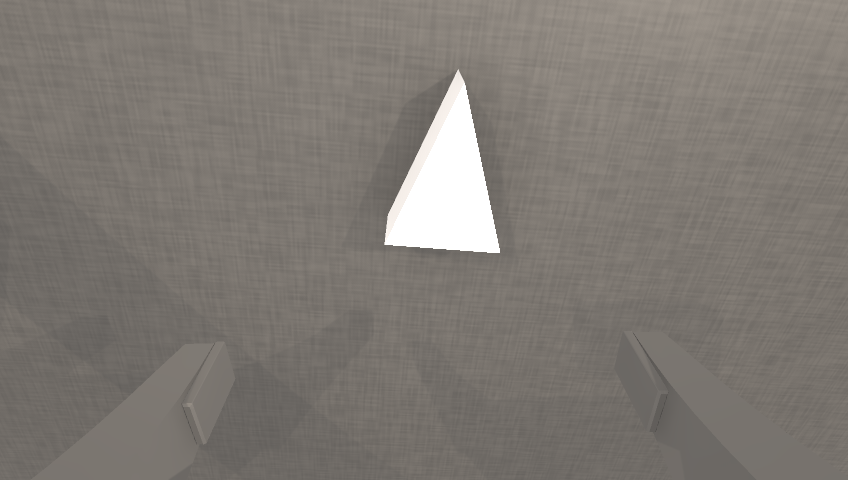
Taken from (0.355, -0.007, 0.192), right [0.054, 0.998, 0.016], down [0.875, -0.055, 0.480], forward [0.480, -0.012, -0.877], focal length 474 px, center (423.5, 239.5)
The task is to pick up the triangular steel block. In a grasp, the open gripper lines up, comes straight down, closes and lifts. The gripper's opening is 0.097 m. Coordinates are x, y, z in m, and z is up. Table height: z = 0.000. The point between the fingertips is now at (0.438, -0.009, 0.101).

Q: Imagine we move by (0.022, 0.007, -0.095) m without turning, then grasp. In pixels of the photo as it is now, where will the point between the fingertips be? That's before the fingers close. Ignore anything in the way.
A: (438, 244)

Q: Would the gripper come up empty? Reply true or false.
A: true

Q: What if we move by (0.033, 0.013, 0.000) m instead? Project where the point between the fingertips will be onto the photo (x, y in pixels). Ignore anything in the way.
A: (475, 440)

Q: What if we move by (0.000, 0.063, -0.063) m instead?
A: (593, 226)

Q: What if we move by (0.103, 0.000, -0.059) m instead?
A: (434, 434)

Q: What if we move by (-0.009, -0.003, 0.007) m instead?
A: (408, 347)

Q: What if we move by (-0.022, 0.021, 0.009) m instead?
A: (520, 300)

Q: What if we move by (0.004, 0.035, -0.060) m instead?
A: (519, 244)

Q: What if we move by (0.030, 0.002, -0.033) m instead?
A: (433, 354)

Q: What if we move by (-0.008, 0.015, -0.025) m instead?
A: (474, 270)
